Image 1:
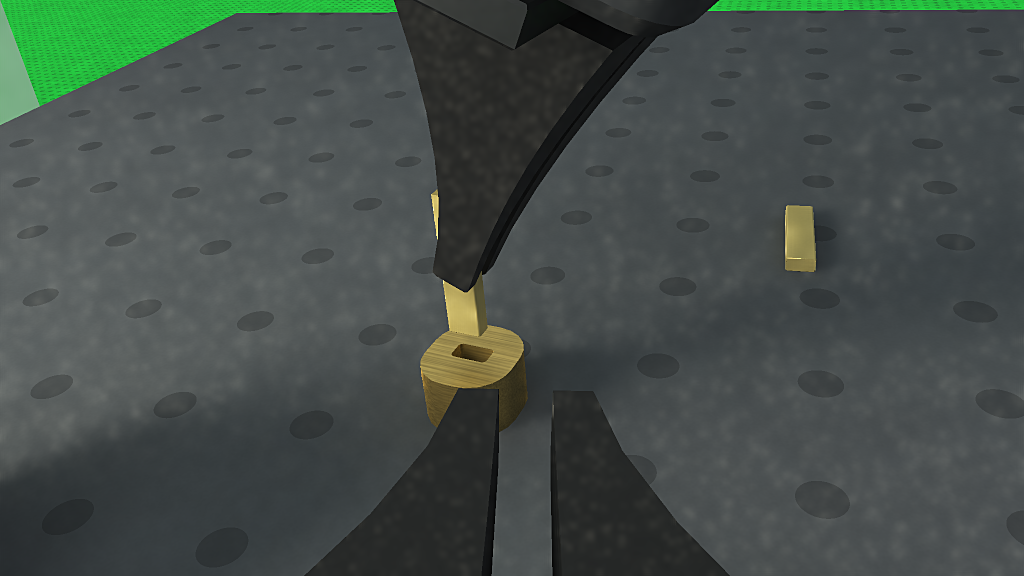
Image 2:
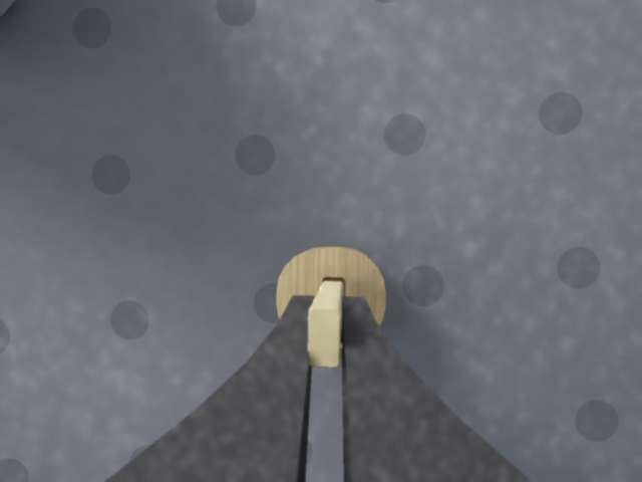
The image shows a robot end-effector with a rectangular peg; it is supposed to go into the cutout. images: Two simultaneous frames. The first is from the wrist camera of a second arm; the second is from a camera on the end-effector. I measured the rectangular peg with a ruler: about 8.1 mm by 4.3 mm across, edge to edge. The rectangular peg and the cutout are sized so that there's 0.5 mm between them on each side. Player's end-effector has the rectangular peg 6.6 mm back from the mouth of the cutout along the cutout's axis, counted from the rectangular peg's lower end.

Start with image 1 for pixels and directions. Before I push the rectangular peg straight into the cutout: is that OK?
Yes. It's lined up and straight, so push it straight in.
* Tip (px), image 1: (468, 329)
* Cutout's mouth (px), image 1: (472, 352)
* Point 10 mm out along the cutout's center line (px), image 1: (468, 316)
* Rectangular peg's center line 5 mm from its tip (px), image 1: (466, 310)
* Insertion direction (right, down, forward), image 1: [0.08, 0.85, 0.52]
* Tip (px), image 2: (332, 300)
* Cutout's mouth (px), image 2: (333, 297)
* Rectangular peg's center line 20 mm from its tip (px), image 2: (328, 318)
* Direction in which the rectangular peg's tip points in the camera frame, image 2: [0.06, -0.02, 1.00]
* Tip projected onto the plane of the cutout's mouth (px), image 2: (333, 296)
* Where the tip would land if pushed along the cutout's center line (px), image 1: (471, 352)
